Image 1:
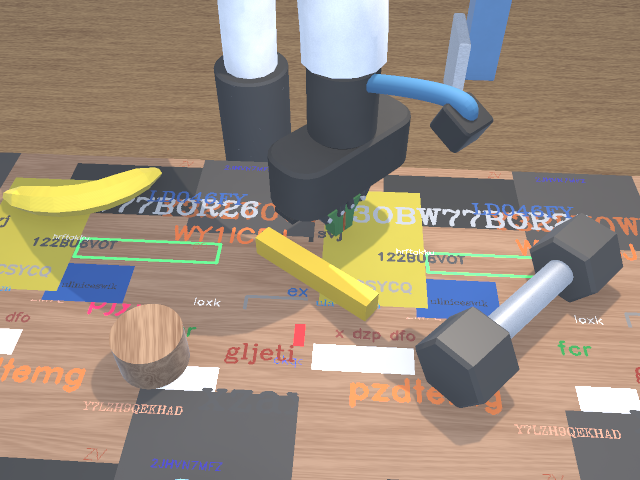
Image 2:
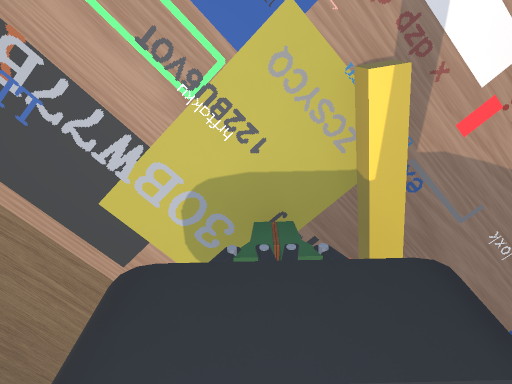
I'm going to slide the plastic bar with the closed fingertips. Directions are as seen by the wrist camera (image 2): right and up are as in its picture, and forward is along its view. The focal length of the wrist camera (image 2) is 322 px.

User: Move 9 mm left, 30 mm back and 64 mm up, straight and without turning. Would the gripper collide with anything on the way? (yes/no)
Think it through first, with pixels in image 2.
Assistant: Path of the gripper's tip: (273, 232) to (257, 102)
Height above the table: 9 mm to 9 mm
Nothing is in the way.
Answer: no
